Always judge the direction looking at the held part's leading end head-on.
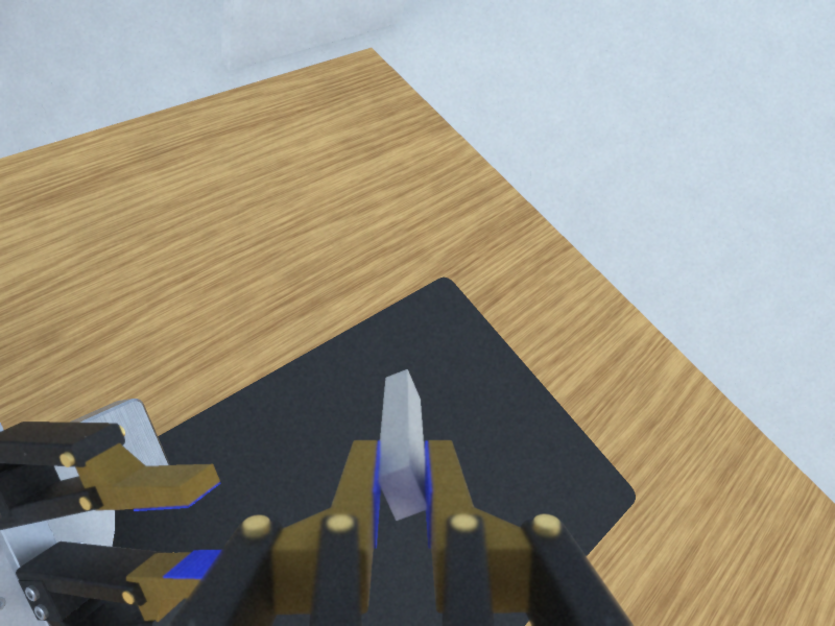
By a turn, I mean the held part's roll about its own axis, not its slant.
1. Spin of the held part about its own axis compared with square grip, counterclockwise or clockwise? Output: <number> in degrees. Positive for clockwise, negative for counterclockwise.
22
